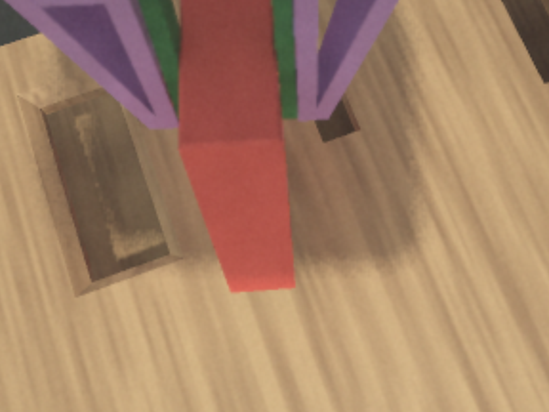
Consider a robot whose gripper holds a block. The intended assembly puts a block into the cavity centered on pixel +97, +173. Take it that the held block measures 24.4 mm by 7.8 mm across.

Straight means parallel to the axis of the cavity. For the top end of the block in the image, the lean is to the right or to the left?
right

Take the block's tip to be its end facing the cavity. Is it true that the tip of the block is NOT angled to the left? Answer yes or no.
no

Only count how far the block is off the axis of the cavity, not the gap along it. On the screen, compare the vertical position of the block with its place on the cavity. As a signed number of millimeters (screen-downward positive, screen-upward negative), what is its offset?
+5.6 mm

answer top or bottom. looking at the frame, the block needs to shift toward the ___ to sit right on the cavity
top

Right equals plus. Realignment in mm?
-22.6 mm

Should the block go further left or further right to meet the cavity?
left

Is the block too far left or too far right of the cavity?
right

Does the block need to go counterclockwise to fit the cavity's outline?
Yes

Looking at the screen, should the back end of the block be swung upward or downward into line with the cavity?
downward

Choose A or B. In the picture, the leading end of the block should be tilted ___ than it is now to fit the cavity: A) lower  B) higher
B
